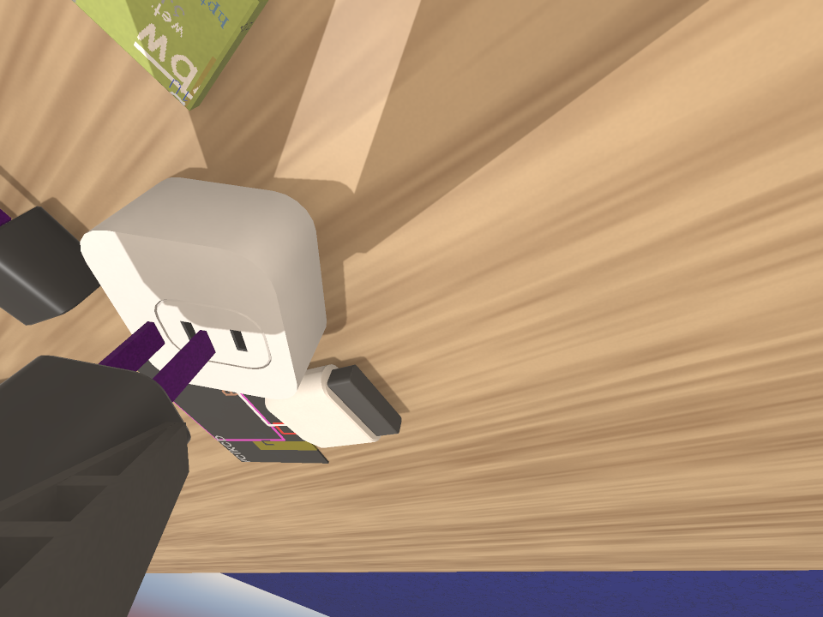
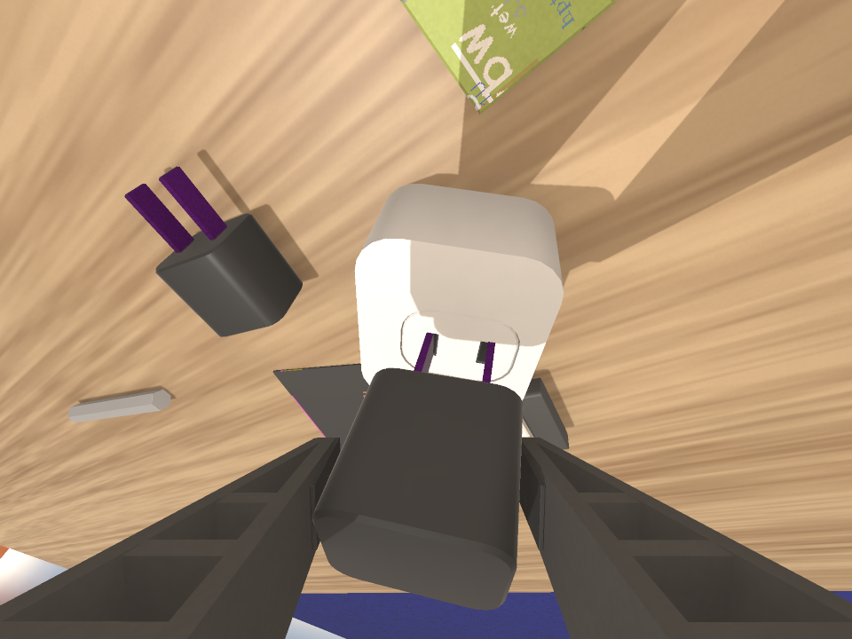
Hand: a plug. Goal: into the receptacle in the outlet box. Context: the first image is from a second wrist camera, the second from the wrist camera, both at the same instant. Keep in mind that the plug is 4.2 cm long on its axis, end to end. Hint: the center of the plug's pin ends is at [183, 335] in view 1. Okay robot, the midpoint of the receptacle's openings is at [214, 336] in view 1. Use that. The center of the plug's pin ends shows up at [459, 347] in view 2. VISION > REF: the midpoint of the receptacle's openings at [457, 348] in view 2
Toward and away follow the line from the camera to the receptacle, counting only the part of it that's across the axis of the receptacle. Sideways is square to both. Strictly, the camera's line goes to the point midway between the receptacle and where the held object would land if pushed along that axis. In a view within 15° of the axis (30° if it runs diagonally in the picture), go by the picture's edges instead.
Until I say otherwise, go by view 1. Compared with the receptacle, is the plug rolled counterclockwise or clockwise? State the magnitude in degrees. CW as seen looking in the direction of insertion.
counterclockwise, 5°

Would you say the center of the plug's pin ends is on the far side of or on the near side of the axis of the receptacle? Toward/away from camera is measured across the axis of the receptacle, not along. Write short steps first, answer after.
View 1: tip at [183, 335], receptacle at [214, 336]
View 2: tip at [459, 347], receptacle at [457, 348]
Let g be the gap along the axis, d the offset away from view 1's camera, and s the offset to the right in view 1
s ≈ -5.5 mm
In view 1 it looks 3.0 mm out along the axis: 0.85 g + 0.53 d + 0.02 s = 3.0
In view 2 it looks 0.4 mm across the axis (right is positive): -0.63 d + 0.78 s = 0.4
Solving: g = 8.3 mm, d = -7.4 mm
Answer: near side

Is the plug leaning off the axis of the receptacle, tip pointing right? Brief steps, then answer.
Tip at [183, 335]
30 mm back along its center line: [56, 462]
If it were straight, that would be at [73, 470]
The difference has a component of 19.4 px left
At about 7.19 px/mm, that's 19.4 / 7.19 = 2.7 mm
Its tail end leans asin(2.7 / 30) = 5° that way, so its tip points right
Answer: yes
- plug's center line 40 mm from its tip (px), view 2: [414, 547]
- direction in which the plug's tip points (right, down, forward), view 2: [0.22, -0.61, 0.76]
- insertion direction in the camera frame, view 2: [0.16, -0.67, 0.72]
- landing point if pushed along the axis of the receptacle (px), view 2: [463, 321]
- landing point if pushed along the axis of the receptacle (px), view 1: [204, 310]
